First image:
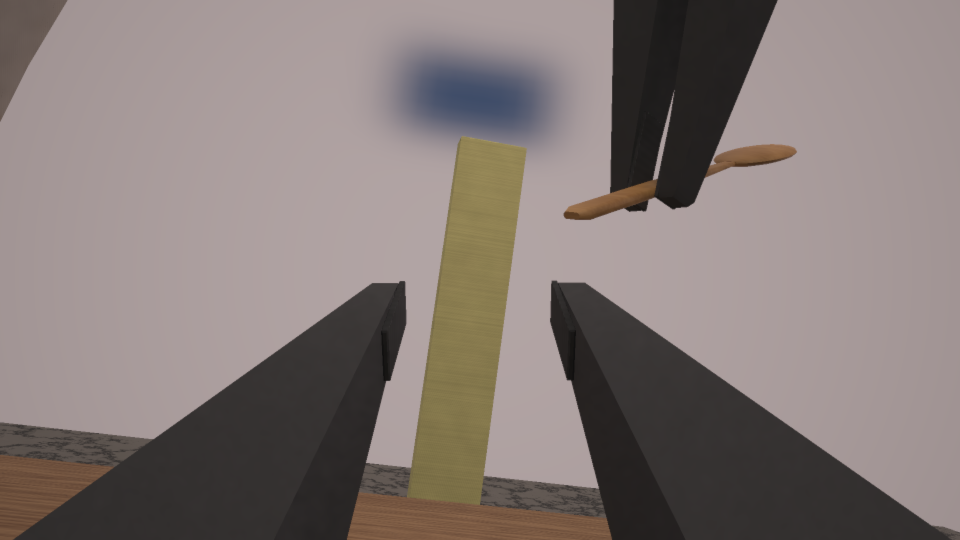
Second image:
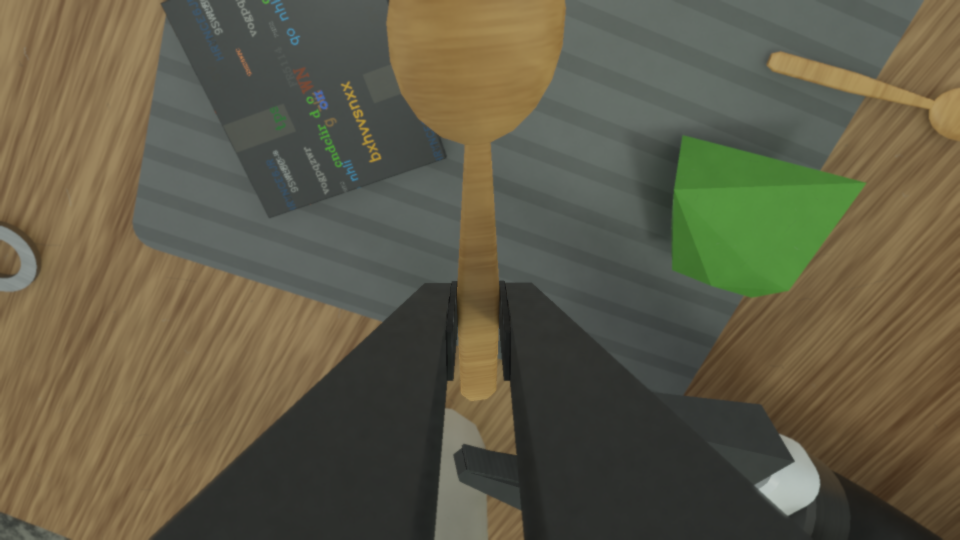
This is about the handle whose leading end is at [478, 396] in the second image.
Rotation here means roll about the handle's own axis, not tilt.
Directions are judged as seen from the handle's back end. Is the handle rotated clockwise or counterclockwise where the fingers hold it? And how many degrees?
8 degrees counterclockwise
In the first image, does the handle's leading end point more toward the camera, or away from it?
toward
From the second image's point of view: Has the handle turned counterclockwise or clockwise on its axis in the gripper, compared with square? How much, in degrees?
8 degrees counterclockwise
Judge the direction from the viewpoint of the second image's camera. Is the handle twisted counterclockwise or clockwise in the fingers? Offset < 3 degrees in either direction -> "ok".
counterclockwise
